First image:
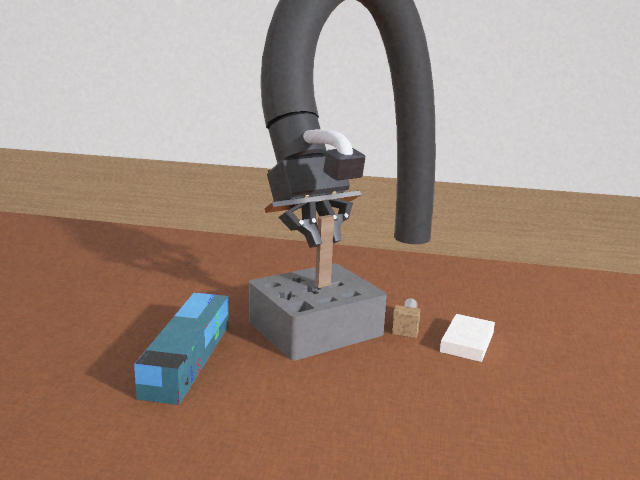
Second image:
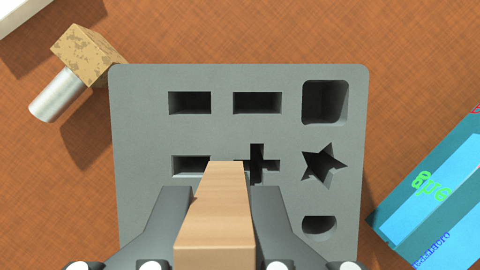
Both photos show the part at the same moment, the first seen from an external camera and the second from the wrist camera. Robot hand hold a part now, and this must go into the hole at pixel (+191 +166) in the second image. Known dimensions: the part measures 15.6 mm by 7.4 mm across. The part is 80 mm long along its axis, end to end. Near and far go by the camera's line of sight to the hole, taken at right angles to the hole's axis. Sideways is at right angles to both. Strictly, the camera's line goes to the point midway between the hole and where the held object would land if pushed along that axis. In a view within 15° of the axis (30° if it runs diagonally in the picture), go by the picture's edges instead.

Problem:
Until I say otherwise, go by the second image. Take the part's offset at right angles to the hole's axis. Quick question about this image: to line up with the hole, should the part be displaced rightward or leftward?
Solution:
It should be displaced leftward.
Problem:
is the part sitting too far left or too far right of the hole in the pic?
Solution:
too far right
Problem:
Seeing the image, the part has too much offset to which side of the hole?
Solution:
The right
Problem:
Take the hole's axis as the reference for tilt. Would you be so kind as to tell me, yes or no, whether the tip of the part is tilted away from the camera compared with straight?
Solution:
Yes
